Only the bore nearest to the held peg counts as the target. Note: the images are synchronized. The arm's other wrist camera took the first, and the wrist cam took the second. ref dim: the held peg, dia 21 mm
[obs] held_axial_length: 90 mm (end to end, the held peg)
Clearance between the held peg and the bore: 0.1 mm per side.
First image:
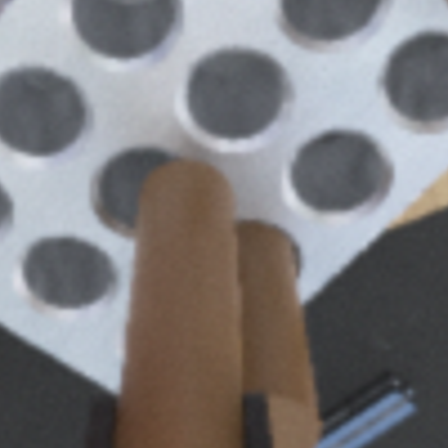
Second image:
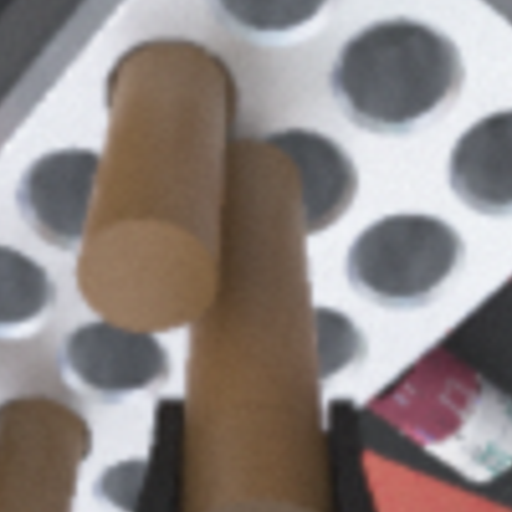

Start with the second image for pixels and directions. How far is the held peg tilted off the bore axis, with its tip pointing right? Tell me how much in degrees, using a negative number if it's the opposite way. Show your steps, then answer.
Tip at [246, 185]
50 mm back along its center line: [252, 355]
If it were straight, that would be at [244, 354]
The difference has a component of 7.2 px right
At about 6.32 px/mm, that's 7.2 / 6.32 = 1.1 mm
Its back end leans asin(1.1 / 50) = 1° that way, so its tip points left
=> -1
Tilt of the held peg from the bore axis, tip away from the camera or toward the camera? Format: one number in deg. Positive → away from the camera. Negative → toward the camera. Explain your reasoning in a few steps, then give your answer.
Tip at [246, 185]
50 mm back along its center line: [252, 355]
If it were straight, that would be at [244, 354]
The difference has a component of 0.6 px away from the camera
At about 4.73 px/mm, that's 0.6 / 4.73 = 0.1 mm
Its back end leans asin(0.1 / 50) = 0° that way
=> 0
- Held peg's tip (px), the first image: [187, 200]
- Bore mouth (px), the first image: [145, 195]
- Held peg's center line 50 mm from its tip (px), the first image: [182, 347]
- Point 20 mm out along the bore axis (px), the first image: [143, 246]
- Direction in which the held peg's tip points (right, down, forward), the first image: [0.02, -0.44, 0.90]
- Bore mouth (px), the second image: [293, 184]
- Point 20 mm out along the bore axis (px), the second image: [296, 243]
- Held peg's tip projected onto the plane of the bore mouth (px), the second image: [246, 182]
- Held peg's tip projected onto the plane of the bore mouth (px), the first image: [187, 197]
